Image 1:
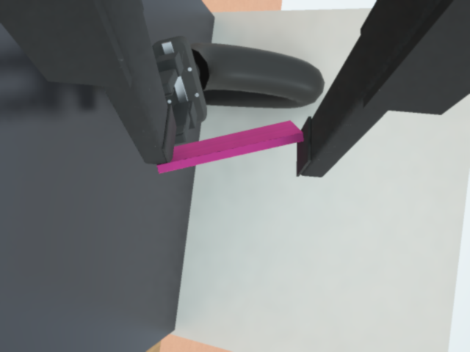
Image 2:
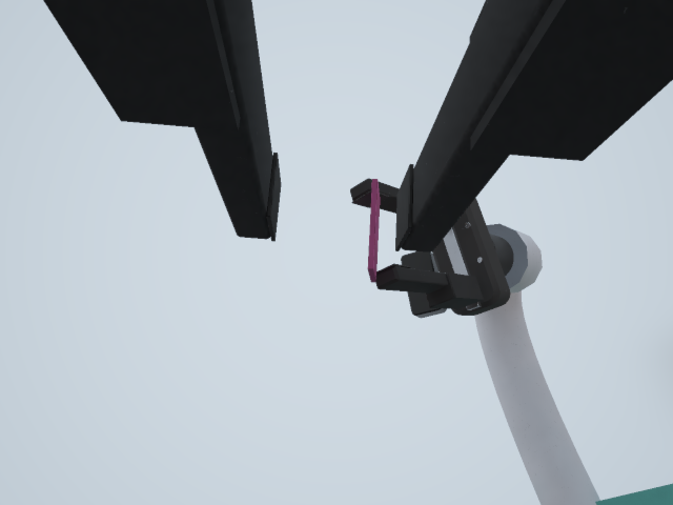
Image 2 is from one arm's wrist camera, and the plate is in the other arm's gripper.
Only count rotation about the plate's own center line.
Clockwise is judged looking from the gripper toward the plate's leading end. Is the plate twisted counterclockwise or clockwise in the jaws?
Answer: counterclockwise
